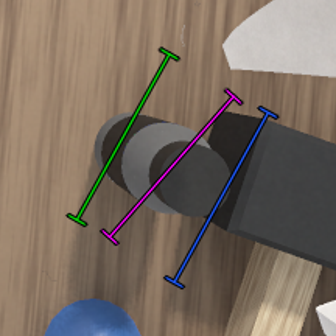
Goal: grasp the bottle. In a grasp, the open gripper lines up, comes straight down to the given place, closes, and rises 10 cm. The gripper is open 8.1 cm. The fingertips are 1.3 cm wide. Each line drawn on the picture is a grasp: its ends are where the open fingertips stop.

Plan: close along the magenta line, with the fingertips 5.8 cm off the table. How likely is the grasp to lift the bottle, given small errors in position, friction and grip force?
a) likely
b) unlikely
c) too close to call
a
